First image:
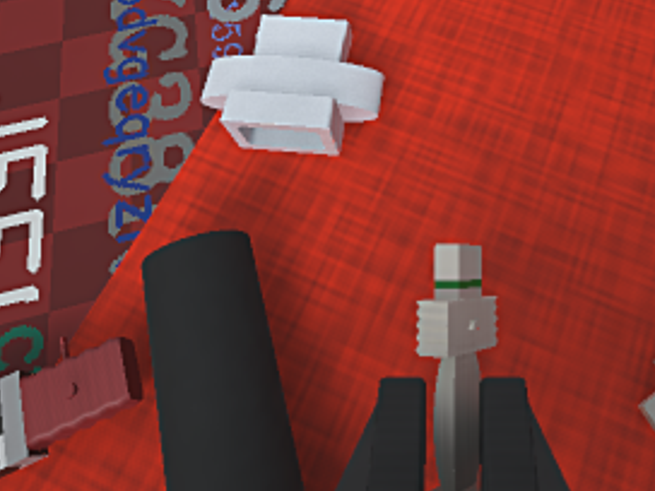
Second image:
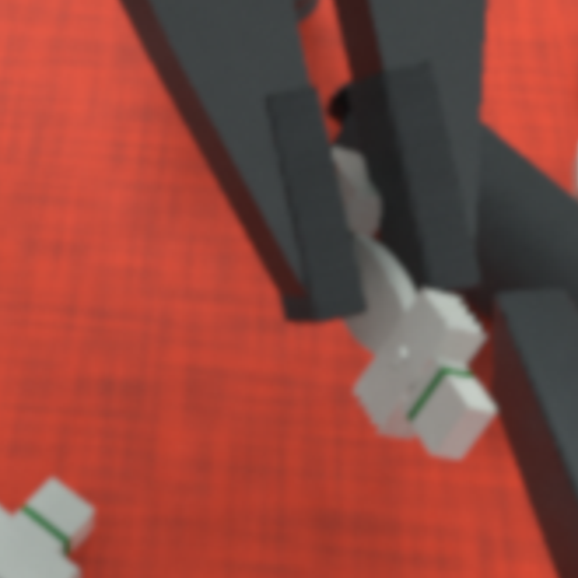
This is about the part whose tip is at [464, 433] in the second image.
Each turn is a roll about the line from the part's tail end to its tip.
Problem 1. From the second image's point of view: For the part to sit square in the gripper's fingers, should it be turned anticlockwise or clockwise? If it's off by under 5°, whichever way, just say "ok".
Anticlockwise
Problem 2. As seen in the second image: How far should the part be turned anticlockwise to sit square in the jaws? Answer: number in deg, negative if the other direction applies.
30
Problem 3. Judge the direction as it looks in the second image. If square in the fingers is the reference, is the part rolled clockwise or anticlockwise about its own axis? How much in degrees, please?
Clockwise, 30°
